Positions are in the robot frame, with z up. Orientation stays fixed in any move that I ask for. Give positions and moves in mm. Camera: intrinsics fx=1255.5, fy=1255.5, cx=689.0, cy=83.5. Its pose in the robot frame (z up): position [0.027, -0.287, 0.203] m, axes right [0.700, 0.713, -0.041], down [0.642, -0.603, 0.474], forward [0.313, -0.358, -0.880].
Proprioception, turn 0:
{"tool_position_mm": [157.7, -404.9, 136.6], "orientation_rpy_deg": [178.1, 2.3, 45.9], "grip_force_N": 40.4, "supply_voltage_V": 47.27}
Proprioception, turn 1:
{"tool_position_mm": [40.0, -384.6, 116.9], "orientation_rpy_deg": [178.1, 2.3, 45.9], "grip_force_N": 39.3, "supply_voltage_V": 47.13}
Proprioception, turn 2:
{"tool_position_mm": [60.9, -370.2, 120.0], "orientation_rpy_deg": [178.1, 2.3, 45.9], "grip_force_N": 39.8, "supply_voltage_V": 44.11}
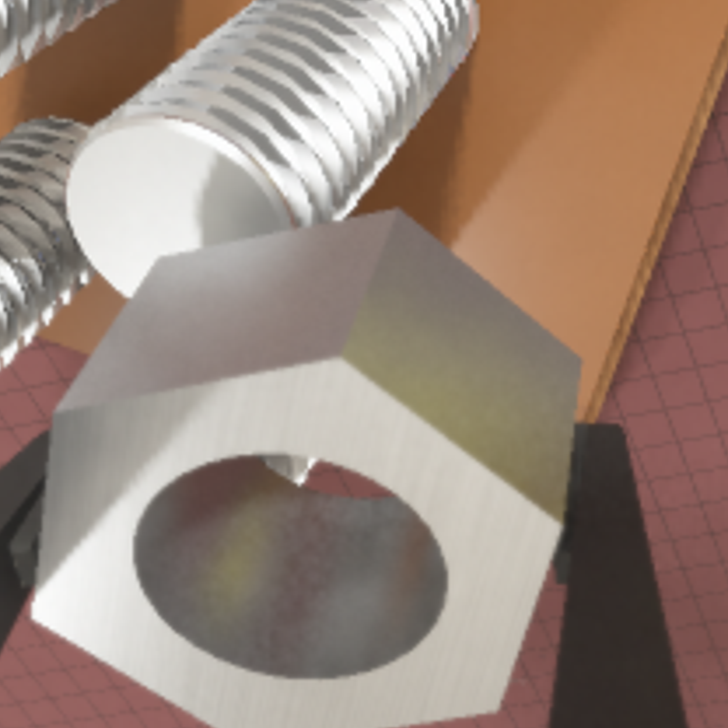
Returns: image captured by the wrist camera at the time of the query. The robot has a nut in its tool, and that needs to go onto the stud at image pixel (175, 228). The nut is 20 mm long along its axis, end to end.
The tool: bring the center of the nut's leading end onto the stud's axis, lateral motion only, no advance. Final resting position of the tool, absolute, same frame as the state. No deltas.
[38.5, -372.9, 117.4]
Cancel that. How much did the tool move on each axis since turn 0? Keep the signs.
[-96.8, 34.7, -16.6]
